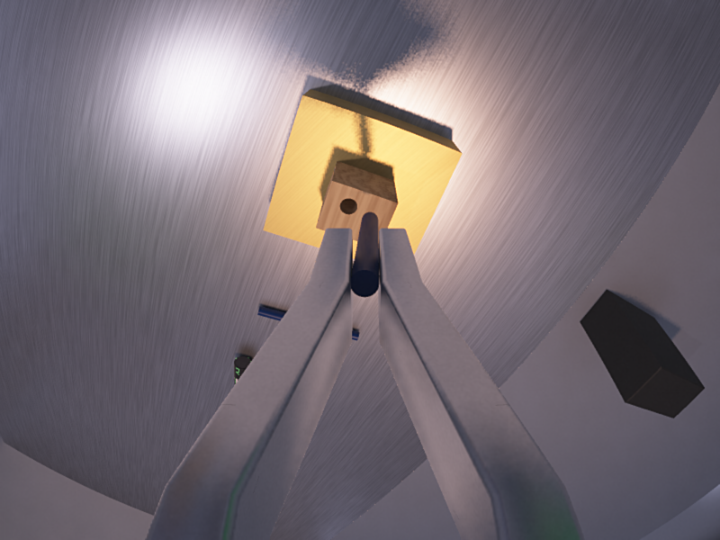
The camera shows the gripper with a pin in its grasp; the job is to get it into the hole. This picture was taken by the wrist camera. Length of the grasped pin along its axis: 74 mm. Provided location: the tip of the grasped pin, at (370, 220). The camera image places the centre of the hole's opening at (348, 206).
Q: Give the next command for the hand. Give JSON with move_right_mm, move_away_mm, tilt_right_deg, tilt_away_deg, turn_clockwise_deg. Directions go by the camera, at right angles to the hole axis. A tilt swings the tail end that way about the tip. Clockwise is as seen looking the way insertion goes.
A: {"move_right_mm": -9.4, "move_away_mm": 3.8, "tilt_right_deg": 2, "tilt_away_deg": 14, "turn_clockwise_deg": 0}
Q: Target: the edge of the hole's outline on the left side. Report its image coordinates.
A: (339, 205)
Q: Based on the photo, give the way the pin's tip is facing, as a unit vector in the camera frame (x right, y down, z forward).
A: [0.03, -0.32, 0.95]
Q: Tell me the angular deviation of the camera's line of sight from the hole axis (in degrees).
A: 23°
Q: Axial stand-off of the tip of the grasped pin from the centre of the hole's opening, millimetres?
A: 21.6 mm
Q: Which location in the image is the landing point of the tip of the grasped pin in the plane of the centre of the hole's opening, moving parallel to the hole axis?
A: (369, 199)
